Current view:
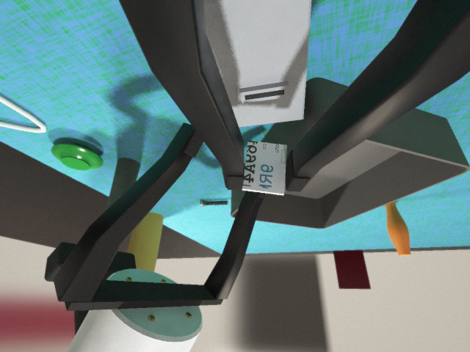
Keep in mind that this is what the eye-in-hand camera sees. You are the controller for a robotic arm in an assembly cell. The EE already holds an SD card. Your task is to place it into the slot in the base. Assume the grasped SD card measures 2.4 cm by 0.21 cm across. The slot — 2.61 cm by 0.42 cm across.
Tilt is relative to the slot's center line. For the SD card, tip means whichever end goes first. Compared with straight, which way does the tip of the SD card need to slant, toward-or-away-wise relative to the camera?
Away from the camera
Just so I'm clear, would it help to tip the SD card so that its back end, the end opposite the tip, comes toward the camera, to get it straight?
Yes
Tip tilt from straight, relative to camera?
5.7° toward the camera.
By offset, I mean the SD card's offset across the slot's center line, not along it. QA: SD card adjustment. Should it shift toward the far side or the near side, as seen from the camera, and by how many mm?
Near side, 5 mm
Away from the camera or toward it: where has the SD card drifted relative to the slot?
Away from it
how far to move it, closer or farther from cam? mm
closer, 5 mm
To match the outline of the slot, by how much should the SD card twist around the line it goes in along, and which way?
Anticlockwise, 13.4°.
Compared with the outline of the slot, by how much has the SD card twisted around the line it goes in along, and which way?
Clockwise, 13.4°.
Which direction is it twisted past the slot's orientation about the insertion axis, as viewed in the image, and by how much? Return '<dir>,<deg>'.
clockwise,13.4
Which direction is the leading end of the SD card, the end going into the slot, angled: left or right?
right
